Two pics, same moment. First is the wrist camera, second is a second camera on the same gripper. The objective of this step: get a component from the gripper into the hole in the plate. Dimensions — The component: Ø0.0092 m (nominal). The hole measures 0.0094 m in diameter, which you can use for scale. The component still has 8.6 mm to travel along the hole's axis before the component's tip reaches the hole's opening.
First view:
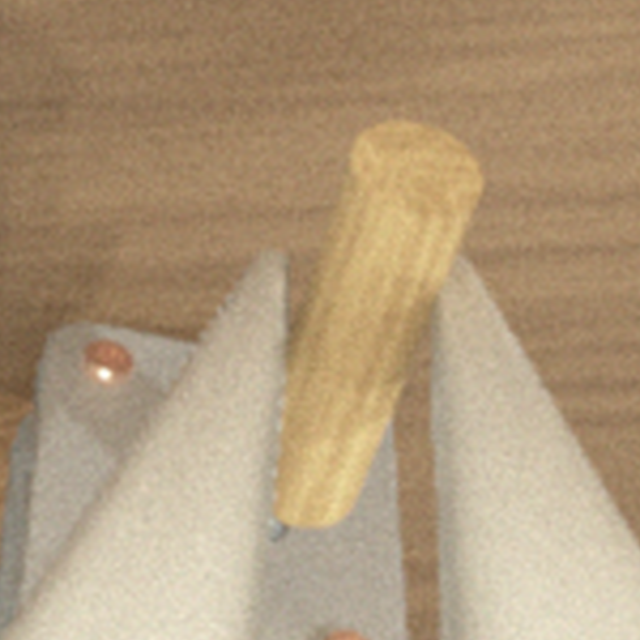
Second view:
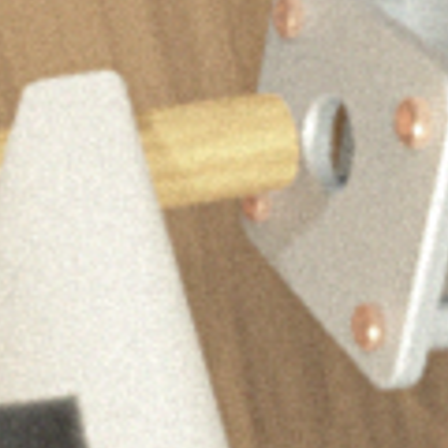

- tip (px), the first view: (301, 480)
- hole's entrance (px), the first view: (237, 496)
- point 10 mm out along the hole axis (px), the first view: (272, 417)
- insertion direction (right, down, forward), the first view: [-0.31, 0.71, 0.63]
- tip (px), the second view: (274, 141)
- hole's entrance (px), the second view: (328, 145)
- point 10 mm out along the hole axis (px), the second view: (235, 147)
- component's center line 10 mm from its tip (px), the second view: (177, 155)
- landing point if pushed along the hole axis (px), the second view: (355, 139)
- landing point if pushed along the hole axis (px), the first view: (270, 547)
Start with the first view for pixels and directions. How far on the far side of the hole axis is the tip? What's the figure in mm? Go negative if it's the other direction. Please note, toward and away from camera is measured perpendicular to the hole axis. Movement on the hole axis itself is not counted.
-3.7
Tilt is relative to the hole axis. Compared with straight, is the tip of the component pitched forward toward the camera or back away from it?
The tip is pitched back away from the camera.
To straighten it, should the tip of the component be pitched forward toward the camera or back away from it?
The tip should be pitched forward toward the camera.
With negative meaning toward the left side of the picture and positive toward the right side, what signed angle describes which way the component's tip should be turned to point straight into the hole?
-3°
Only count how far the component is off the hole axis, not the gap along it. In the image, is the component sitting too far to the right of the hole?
Yes
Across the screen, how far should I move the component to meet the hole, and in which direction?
4.2 mm to the left
